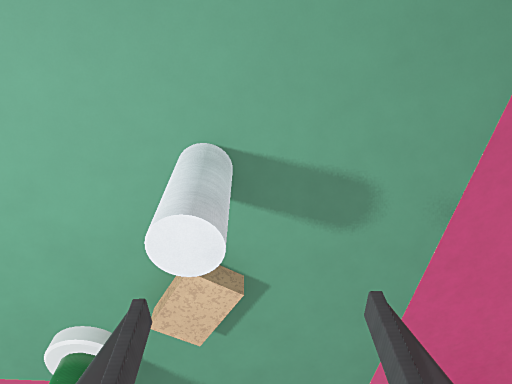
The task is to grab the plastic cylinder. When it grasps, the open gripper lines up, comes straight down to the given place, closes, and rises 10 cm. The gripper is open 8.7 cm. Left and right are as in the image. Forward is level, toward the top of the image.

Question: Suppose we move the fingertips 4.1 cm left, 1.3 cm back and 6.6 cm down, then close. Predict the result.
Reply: It's held firmly, and lifts cleanly.

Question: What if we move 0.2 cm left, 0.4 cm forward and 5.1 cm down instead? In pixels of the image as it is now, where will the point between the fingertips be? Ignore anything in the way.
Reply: (252, 222)

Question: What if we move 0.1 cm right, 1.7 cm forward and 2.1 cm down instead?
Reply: (259, 241)

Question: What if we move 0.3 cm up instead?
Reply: (258, 313)

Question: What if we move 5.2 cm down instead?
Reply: (255, 228)

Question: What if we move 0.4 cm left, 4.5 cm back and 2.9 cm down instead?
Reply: (249, 320)

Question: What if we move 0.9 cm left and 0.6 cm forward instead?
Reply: (235, 296)

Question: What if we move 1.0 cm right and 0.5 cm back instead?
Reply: (281, 314)

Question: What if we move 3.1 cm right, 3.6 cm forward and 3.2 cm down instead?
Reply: (327, 188)
